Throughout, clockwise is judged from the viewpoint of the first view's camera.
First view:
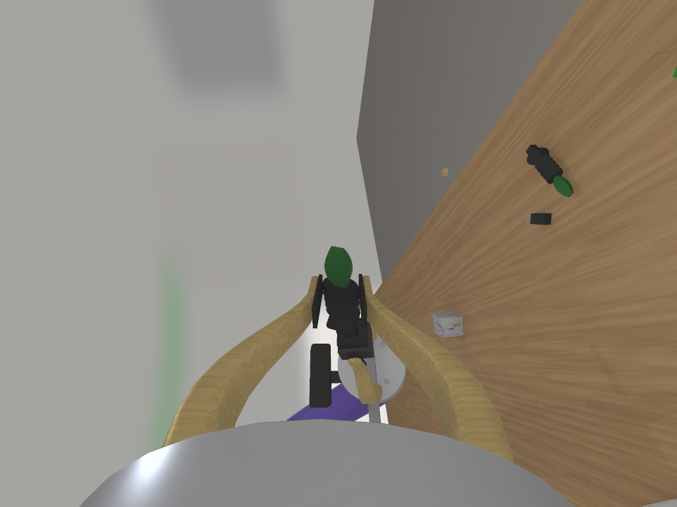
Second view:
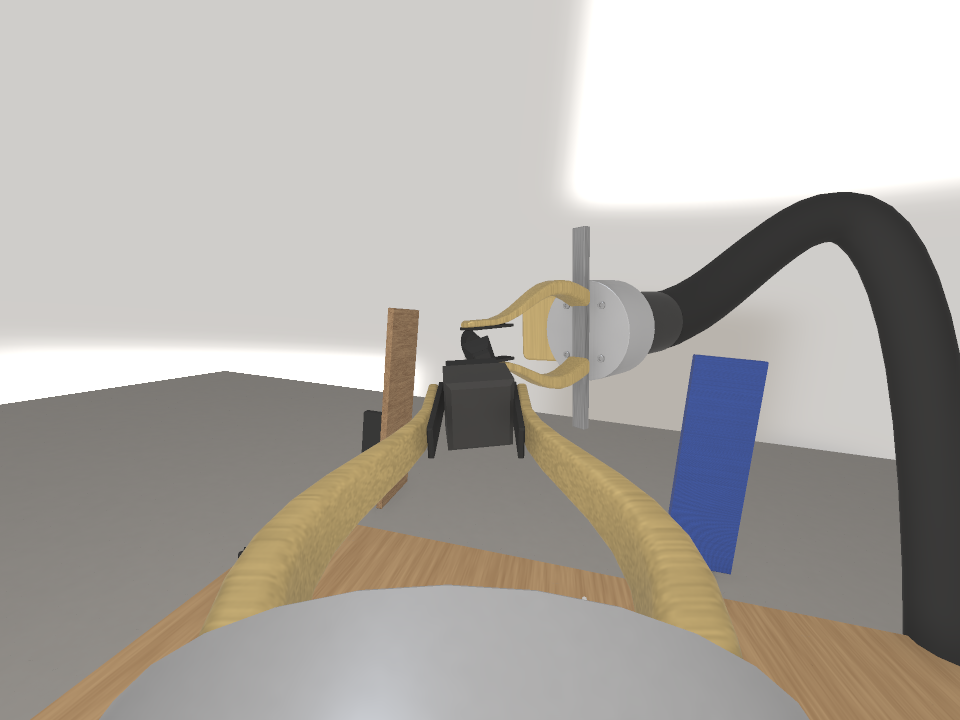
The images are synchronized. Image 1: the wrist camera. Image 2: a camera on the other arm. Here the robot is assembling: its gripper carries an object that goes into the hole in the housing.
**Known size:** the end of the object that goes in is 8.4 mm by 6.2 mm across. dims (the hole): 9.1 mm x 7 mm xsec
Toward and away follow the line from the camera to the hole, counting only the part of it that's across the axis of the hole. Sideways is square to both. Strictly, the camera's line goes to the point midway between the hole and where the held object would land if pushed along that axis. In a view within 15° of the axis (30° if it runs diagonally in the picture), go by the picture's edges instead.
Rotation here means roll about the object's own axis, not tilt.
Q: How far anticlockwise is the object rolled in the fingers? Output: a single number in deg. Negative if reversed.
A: -16
